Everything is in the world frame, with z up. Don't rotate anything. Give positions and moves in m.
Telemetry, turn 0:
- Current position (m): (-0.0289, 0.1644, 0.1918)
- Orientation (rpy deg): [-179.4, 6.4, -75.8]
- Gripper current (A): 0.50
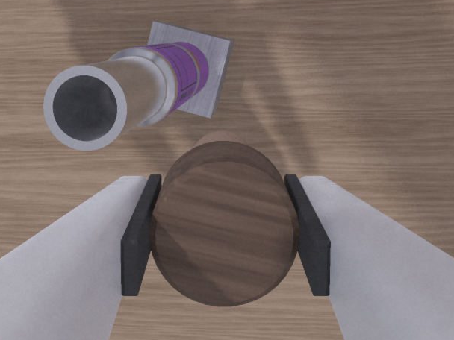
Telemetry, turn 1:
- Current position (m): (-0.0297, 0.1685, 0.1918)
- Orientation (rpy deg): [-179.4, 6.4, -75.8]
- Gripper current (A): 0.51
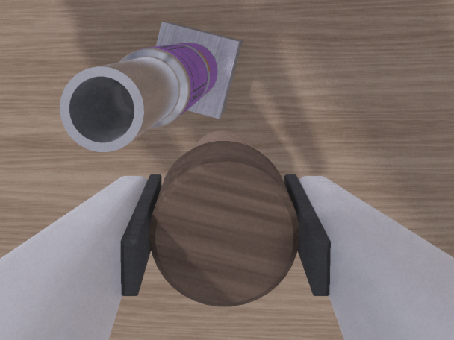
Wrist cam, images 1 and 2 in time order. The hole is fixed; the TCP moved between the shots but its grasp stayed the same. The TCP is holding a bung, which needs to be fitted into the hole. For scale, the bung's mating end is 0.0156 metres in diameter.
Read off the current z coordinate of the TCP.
0.1918 m
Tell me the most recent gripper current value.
0.51 A
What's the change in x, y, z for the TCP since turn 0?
(-0.0008, 0.0041, 0.0000)
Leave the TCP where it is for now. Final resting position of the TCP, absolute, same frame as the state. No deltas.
(-0.0297, 0.1685, 0.1918)
